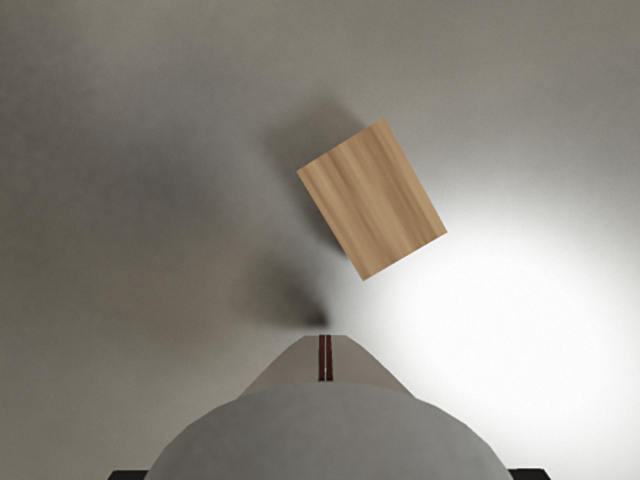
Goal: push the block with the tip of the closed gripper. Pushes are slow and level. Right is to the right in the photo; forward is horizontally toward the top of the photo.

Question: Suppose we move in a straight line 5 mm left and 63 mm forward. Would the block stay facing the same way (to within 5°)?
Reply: No

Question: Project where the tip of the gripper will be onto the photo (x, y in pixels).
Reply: (313, 183)
